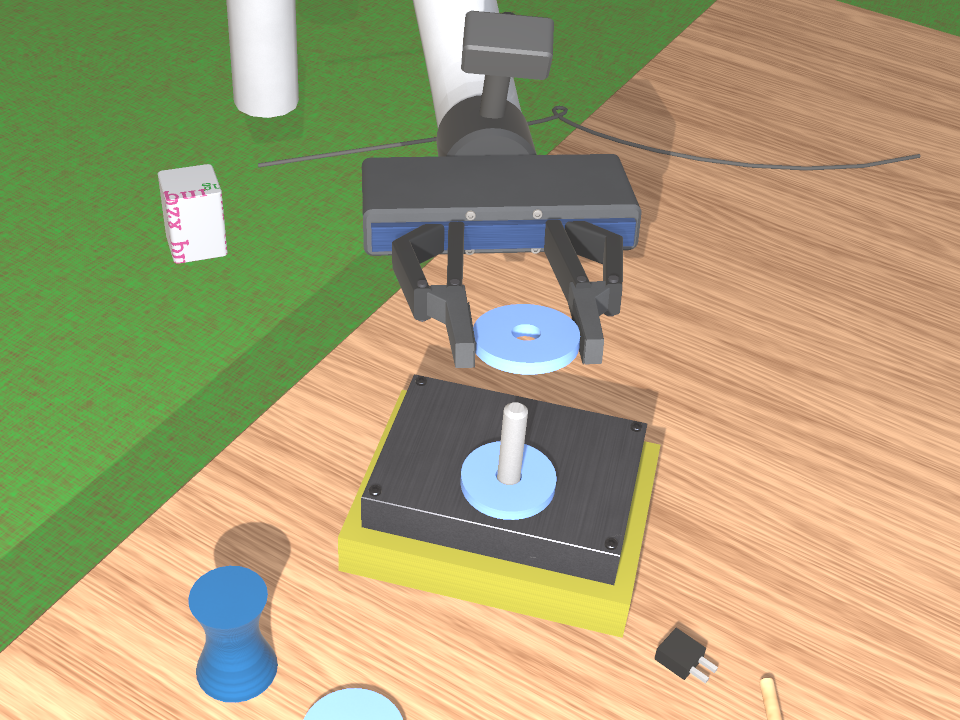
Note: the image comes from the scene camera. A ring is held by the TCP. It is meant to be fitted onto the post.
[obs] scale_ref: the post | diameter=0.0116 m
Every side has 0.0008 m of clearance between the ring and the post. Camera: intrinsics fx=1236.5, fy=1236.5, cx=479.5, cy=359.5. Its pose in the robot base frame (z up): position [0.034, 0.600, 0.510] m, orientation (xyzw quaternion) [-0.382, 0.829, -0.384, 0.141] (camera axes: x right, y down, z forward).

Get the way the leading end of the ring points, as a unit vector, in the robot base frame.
[-0.12, 0.06, -0.99]
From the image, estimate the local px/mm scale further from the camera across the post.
1.5
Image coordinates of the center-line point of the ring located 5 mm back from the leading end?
(526, 334)
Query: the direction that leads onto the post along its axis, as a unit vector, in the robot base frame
[0.00, 0.00, -1.00]
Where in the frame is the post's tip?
(516, 407)
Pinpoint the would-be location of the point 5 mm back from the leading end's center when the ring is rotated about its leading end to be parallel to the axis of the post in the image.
(526, 335)
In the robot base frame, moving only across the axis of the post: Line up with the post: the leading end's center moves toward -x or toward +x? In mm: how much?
5.0 mm +x
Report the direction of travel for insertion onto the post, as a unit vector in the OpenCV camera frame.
[-0.06, 0.74, 0.67]
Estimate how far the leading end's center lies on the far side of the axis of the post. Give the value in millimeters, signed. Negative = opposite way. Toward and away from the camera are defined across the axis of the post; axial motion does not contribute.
-6.2
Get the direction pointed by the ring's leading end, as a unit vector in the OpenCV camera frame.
[-0.02, 0.83, 0.56]
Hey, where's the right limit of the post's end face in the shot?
(524, 408)
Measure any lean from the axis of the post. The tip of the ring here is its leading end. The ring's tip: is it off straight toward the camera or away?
Toward, by 7°.
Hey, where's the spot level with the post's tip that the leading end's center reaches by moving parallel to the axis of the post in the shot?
(517, 417)
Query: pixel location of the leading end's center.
(525, 344)
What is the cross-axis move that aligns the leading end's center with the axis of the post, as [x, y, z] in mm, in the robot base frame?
[5.0, -3.8, 0.0]
